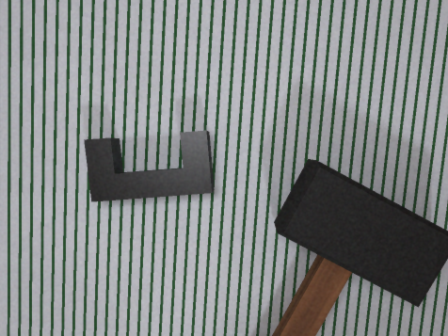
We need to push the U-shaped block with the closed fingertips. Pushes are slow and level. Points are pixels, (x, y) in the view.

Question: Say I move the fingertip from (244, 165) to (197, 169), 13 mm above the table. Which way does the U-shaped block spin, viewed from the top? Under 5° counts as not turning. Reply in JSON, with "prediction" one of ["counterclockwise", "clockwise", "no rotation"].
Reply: {"prediction": "no rotation"}
